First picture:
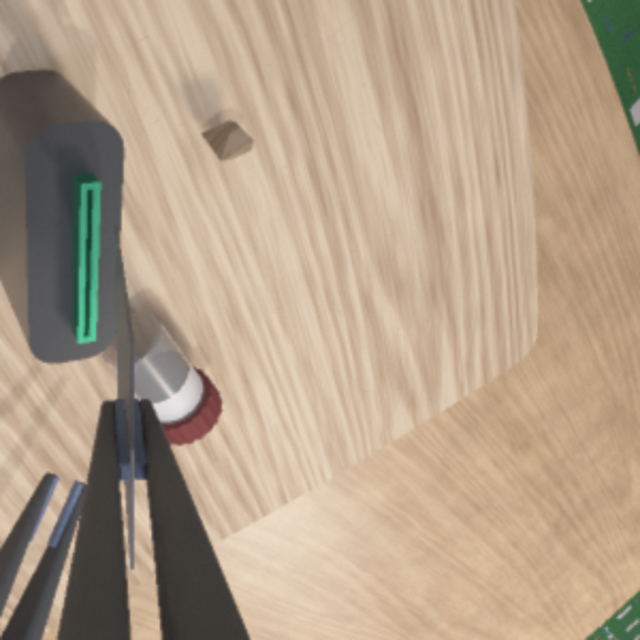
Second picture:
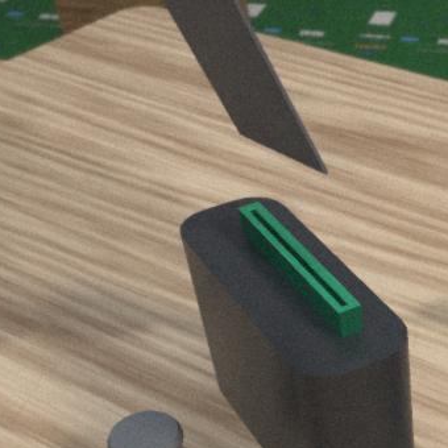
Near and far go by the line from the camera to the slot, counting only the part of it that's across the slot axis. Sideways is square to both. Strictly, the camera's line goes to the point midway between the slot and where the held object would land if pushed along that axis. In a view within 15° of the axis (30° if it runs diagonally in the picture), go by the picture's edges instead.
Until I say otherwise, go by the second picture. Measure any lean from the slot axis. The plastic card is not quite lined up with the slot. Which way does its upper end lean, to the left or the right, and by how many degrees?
To the left, 21°
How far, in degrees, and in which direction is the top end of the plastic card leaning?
21° to the left
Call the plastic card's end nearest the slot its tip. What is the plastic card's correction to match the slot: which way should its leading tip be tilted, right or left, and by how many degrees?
Left, 21 degrees
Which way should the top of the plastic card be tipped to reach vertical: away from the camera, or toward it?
toward
